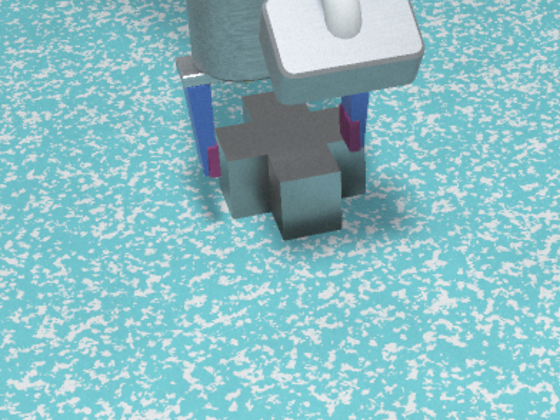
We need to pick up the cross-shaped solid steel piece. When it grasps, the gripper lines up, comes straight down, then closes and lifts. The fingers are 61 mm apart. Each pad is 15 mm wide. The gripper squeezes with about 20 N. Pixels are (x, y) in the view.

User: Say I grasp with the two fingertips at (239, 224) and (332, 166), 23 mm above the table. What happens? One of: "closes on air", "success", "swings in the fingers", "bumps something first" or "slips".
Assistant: bumps something first
